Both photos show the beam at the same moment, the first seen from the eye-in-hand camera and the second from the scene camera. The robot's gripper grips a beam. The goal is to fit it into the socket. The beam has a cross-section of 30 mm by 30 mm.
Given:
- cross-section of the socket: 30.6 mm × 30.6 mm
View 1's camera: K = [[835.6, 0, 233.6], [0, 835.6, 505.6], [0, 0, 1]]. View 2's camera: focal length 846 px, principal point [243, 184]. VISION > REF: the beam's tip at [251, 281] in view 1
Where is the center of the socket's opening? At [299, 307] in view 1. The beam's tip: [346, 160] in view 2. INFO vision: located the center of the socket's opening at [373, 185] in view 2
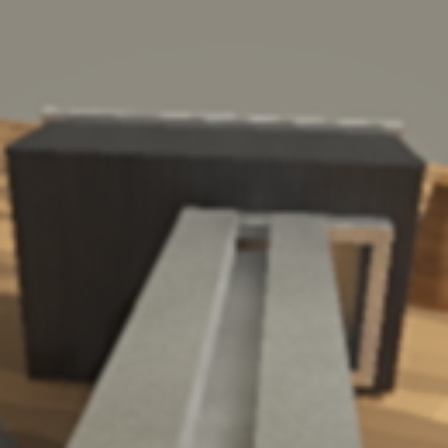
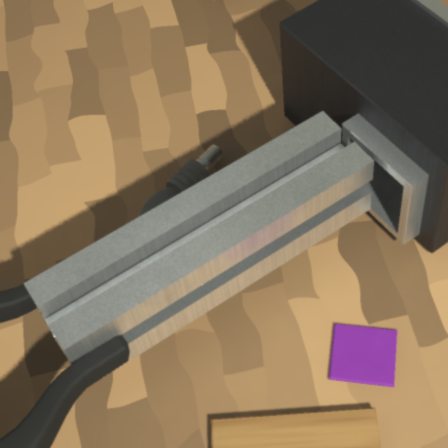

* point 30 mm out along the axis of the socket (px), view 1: [307, 354]
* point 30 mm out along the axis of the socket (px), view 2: [311, 226]
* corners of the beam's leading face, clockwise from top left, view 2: [322, 110], [374, 160], [370, 209], [322, 160]
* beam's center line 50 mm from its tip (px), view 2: [237, 226]
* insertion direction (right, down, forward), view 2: [0.81, -0.51, 0.31]
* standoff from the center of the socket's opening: 3.3 mm
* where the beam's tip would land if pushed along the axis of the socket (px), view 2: [353, 156]
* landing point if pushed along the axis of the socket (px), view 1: [251, 277]
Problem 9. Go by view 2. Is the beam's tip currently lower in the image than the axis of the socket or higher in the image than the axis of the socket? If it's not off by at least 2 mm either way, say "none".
higher
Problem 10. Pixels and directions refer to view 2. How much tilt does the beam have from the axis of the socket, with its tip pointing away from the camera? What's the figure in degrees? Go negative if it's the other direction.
-1
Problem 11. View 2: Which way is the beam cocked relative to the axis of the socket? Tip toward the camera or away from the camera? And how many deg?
toward, 1°
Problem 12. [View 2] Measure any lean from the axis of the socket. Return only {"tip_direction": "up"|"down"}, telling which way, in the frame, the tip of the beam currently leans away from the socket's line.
{"tip_direction": "down"}
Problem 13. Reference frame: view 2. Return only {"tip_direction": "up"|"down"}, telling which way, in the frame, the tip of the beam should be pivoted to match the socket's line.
{"tip_direction": "up"}
